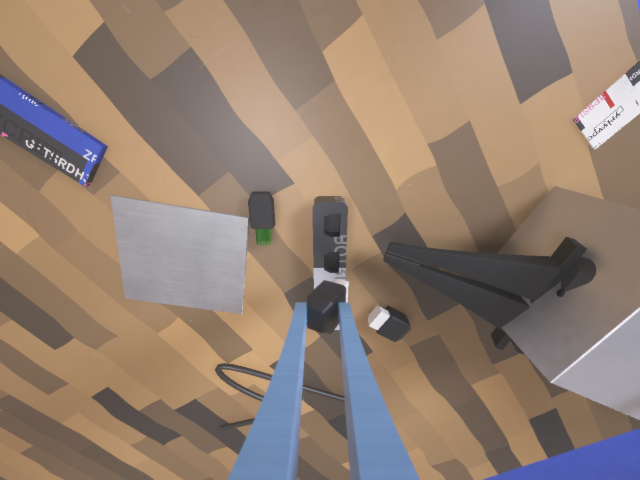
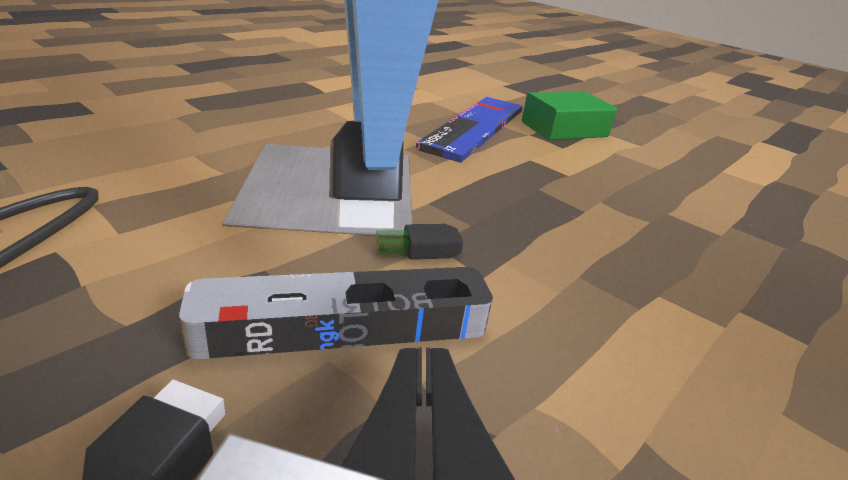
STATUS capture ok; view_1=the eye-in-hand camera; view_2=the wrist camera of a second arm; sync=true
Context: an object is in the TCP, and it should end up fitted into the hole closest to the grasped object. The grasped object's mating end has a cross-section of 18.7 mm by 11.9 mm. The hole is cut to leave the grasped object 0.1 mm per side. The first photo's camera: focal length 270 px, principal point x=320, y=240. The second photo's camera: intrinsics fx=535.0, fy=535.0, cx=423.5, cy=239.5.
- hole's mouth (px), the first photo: x=331, y=262
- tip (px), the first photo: x=340, y=291
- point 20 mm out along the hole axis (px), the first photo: x=332, y=275
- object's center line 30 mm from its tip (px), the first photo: x=319, y=314
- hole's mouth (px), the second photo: x=369, y=292
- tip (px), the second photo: x=364, y=227
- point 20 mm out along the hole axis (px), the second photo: x=372, y=250
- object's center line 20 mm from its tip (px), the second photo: x=365, y=170
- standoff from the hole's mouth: 33 mm
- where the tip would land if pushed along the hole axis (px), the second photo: x=360, y=300
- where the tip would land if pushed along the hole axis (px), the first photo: x=337, y=267
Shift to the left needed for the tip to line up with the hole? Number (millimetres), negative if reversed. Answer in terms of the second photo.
-3
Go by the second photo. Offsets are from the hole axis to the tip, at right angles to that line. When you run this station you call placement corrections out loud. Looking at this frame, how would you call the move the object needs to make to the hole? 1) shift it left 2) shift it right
2
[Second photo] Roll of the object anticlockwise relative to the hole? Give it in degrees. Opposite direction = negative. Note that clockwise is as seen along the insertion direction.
0
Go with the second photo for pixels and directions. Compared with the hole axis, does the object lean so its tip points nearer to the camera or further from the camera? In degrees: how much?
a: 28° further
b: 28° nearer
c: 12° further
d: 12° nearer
b
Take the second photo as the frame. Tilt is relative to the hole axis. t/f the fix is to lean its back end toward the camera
true
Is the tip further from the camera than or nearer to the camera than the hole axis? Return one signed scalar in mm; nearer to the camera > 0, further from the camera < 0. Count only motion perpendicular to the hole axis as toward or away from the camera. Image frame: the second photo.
5
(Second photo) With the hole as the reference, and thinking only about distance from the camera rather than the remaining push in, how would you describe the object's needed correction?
Further from the camera
